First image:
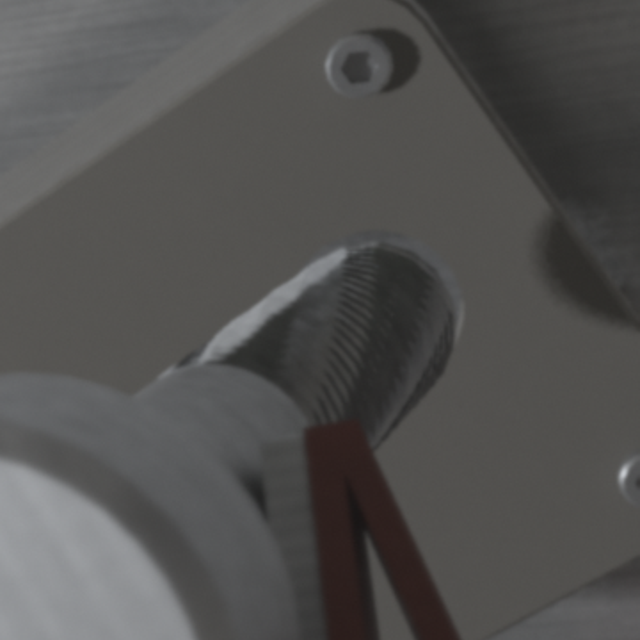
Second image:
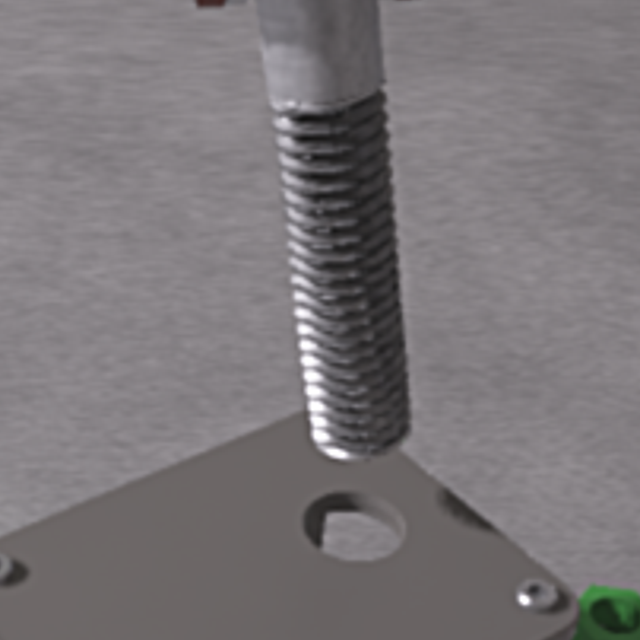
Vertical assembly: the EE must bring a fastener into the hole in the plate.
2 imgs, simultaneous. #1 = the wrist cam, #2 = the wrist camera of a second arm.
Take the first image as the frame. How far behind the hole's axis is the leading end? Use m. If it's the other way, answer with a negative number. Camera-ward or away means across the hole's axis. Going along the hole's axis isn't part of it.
-0.0028
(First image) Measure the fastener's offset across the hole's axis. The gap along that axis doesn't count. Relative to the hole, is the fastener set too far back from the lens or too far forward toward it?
Too far forward toward the lens, 2.8 mm.
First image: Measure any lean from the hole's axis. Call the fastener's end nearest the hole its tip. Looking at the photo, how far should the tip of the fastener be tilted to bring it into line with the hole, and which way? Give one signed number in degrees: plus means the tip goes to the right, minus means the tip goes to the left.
-12°
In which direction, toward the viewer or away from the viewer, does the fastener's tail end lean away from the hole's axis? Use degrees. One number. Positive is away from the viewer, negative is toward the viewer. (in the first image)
-6
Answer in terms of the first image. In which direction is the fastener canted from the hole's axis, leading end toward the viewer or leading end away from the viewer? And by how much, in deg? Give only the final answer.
6° away
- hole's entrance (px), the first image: [374, 312]
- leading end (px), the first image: [373, 323]
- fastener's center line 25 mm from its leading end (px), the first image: [285, 403]
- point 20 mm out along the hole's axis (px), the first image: [372, 399]
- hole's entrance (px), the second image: [353, 525]
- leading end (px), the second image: [362, 434]
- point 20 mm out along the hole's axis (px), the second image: [374, 390]
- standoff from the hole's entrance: 0.0117 m
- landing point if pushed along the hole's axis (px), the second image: [351, 510]
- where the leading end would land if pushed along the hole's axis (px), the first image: [374, 277]
